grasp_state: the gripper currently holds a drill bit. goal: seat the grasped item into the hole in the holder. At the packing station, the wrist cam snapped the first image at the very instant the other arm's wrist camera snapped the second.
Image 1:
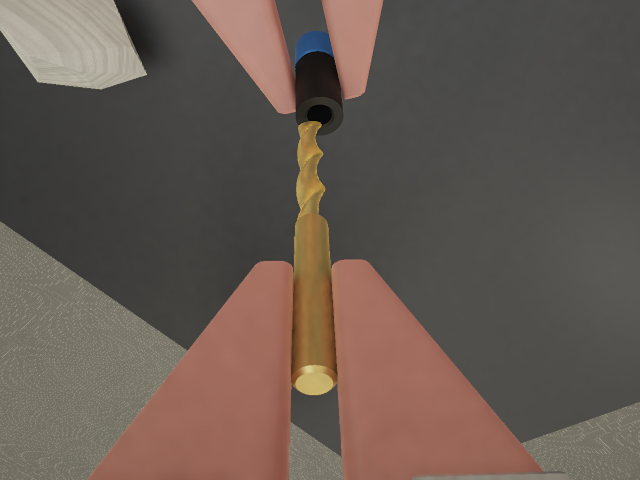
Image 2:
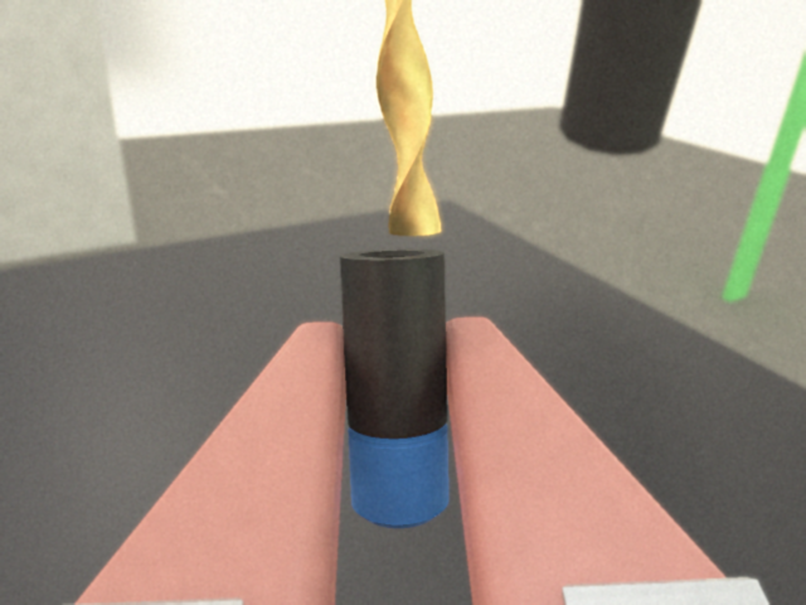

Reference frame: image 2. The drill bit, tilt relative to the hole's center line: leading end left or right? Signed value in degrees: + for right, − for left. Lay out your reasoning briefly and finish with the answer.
Leading end at (414, 232)
20 mm back along its center line: (403, 69)
If it were straight, that would be at (410, 71)
The difference has a component of 7.9 px left
At about 8.27 px/mm, that's 7.9 / 8.27 = 1.0 mm
Its rear end leans asin(1.0 / 20) = 3° that way, so its leading end points right
Answer: 3
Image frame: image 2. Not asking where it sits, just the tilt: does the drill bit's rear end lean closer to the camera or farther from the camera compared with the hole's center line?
Closer
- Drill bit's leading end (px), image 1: (309, 126)
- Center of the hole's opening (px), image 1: (319, 116)
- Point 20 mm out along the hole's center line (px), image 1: (322, 165)
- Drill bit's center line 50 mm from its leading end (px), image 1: (311, 231)
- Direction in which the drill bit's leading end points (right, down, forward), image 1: [-0.02, -0.62, 0.79]
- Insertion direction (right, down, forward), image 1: [-0.04, -0.79, 0.61]
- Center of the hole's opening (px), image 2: (392, 253)
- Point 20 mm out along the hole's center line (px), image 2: (386, 94)
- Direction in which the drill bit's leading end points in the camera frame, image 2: [0.08, 0.91, 0.41]
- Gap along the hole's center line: 2.7 mm
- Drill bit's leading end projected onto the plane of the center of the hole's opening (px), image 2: (415, 252)
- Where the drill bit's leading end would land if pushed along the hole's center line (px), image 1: (309, 120)
